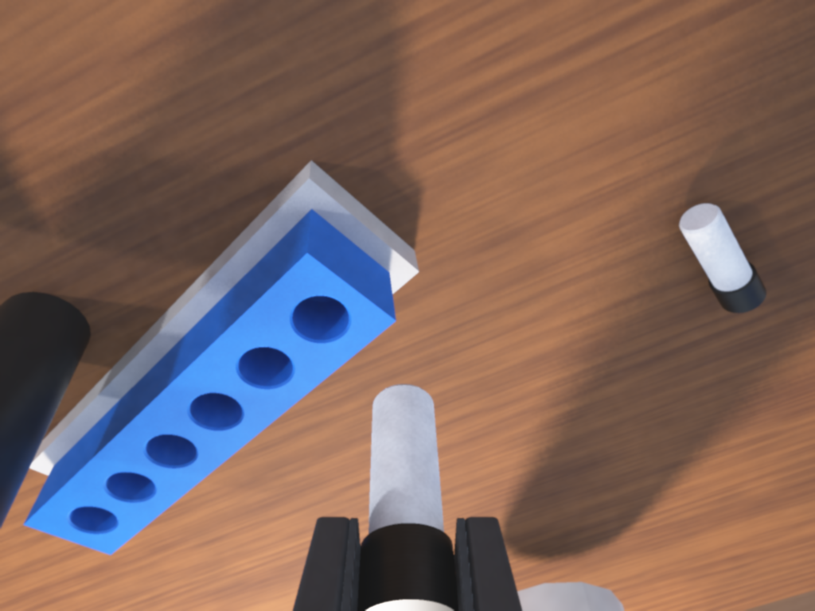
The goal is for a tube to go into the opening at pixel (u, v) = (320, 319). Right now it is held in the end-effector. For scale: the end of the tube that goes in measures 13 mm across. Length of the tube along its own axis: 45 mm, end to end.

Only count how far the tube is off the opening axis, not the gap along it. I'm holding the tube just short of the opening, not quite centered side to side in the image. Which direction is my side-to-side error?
Rightward.
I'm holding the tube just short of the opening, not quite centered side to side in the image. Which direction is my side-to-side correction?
Leftward.
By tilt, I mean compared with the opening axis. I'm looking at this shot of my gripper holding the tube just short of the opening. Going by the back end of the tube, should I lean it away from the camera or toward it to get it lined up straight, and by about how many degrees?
Toward the camera, 2°
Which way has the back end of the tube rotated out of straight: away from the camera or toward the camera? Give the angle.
Away from the camera, 2°
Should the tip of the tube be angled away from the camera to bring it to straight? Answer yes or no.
yes
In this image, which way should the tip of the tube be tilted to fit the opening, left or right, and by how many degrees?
Left, 4 degrees
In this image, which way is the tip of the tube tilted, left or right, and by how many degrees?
Right, 4 degrees
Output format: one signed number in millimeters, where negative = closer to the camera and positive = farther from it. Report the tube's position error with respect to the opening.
-8.3
